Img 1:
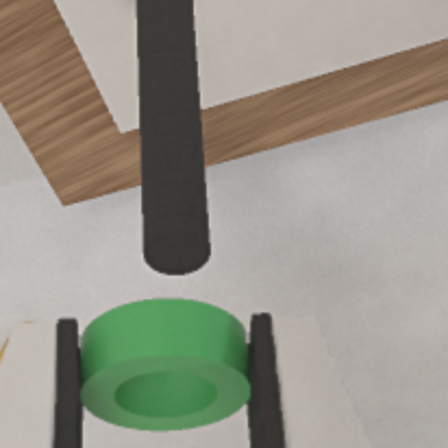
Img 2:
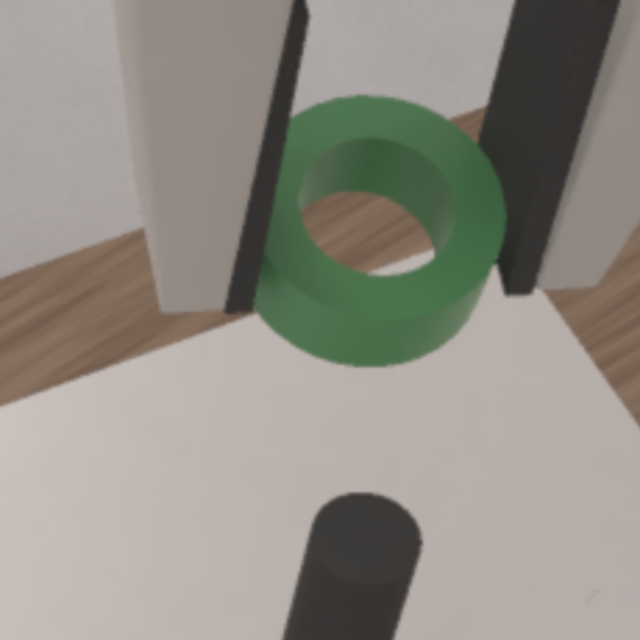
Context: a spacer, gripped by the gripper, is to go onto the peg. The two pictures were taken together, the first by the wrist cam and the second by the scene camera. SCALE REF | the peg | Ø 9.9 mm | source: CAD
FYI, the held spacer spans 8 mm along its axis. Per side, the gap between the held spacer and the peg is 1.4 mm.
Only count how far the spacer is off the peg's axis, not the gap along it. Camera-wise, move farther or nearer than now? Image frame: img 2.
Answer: Nearer
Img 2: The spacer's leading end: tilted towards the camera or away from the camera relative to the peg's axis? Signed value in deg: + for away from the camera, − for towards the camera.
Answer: 8
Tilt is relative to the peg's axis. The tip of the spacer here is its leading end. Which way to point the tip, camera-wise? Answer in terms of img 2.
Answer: Toward the camera.
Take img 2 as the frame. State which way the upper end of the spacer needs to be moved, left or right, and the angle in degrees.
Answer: Left, 3 degrees
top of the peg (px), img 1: (177, 253)
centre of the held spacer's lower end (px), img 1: (163, 340)
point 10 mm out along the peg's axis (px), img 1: (179, 306)
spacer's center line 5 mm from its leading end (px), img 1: (164, 375)
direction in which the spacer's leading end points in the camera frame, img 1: [-0.02, -0.89, 0.45]
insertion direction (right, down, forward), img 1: [-0.02, -0.82, 0.57]
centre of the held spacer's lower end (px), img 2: (359, 258)
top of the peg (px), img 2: (366, 537)
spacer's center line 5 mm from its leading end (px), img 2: (370, 225)
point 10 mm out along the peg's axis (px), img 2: (386, 469)
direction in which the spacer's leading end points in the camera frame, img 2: [-0.06, 0.33, 0.94]
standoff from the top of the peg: 24.3 mm
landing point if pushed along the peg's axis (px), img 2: (314, 437)
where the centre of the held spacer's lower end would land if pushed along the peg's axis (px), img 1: (158, 199)
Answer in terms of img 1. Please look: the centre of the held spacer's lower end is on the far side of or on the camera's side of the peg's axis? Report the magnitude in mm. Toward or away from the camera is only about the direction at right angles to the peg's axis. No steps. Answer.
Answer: camera's side, 11.3 mm
